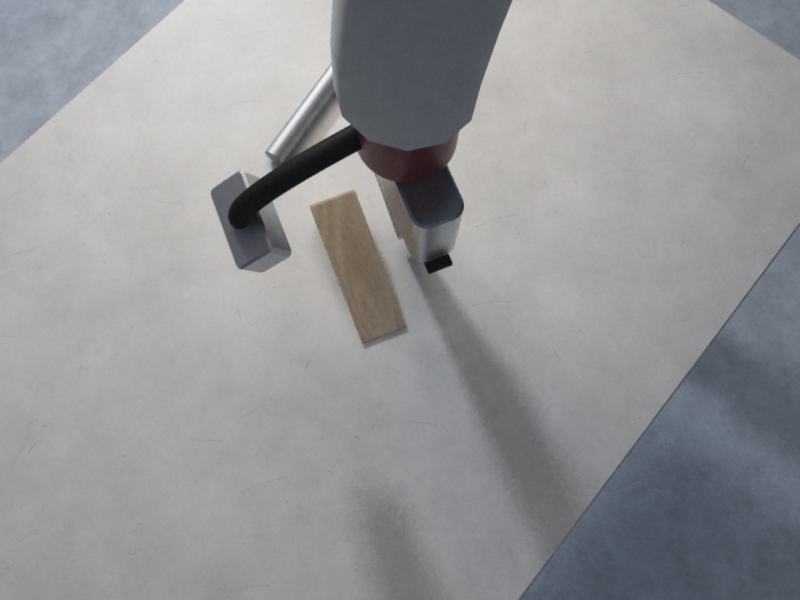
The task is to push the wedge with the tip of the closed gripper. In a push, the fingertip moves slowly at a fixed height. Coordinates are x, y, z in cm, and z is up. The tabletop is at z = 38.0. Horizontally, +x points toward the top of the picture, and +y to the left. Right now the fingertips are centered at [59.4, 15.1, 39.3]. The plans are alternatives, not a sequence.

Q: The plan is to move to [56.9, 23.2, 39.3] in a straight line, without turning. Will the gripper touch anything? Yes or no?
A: Yes

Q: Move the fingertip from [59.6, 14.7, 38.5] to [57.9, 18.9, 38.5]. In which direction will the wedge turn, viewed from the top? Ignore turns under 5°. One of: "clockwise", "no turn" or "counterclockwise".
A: no turn

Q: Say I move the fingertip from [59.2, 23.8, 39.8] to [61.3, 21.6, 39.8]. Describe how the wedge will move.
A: It slides, and turns clockwise by about 20° (seen from above).

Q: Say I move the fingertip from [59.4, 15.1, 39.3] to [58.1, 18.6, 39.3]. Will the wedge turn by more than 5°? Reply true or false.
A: false

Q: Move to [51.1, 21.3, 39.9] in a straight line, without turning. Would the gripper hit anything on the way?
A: Yes.

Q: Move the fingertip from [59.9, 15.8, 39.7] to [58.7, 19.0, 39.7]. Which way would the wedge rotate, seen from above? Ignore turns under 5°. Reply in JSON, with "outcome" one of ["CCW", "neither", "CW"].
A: {"outcome": "CCW"}

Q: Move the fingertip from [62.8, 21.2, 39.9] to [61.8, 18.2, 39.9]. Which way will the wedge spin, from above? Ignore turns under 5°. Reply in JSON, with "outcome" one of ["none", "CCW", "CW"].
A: {"outcome": "CW"}

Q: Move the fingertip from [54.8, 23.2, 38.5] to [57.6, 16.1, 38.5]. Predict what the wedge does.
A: It slides, and turns counterclockwise by about 40° (seen from above).

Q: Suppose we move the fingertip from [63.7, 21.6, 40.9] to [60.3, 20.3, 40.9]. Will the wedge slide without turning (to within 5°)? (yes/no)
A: yes

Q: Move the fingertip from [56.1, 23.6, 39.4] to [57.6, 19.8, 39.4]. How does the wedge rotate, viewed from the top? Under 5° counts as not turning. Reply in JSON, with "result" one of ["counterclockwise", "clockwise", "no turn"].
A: {"result": "no turn"}

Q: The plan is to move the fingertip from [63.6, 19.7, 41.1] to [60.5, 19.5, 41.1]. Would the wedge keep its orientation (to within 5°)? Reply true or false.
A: true
